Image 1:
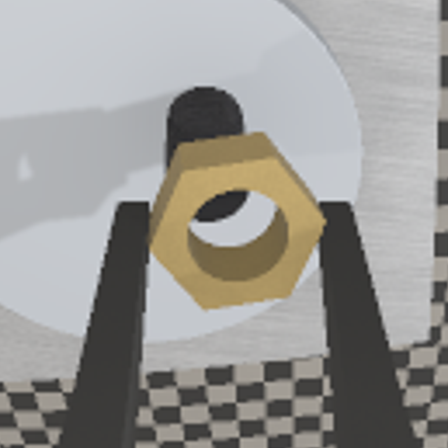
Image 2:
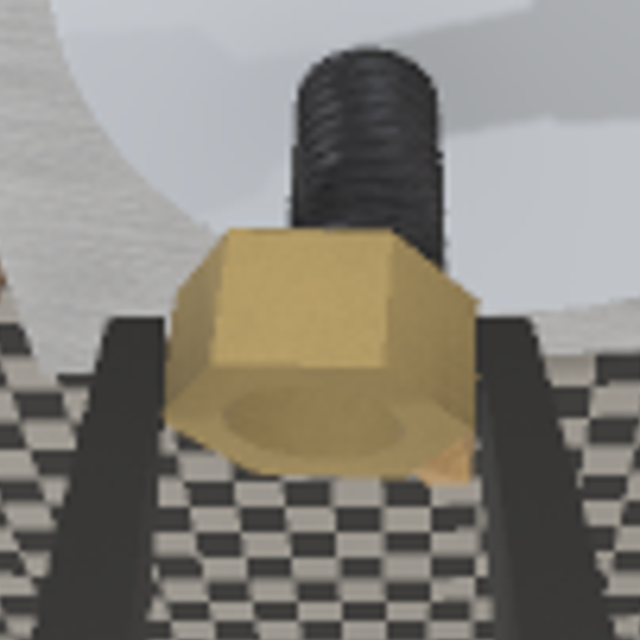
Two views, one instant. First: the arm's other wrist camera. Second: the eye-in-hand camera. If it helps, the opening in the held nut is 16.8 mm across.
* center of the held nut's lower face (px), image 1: [230, 204]
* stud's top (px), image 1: [207, 189]
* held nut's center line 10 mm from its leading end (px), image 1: [236, 227]
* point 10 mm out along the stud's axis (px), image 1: [208, 223]
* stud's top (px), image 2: [366, 275]
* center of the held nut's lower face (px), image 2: [325, 295]
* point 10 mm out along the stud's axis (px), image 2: [365, 355]
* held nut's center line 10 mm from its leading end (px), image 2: [316, 390]
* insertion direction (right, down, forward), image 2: [0.04, -0.70, 0.71]
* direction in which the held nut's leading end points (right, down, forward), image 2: [0.10, -0.84, 0.54]
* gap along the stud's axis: 3.4 mm
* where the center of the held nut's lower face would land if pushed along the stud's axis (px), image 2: [326, 268]
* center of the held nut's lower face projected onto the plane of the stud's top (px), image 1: [229, 193]
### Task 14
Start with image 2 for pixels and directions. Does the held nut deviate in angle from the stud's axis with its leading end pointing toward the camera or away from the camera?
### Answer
toward
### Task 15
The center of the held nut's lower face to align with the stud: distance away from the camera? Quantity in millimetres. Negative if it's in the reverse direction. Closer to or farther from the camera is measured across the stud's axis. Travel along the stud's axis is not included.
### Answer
0.9
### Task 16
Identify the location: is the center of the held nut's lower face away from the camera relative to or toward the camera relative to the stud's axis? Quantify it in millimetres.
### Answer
toward, 0.9 mm
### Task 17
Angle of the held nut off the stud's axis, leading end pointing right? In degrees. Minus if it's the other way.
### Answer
4
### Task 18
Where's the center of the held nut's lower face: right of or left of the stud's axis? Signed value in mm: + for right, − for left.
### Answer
-3.9
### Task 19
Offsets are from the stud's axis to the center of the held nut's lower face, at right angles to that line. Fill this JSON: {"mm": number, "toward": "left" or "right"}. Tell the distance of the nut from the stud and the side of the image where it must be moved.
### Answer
{"mm": 3.9, "toward": "right"}
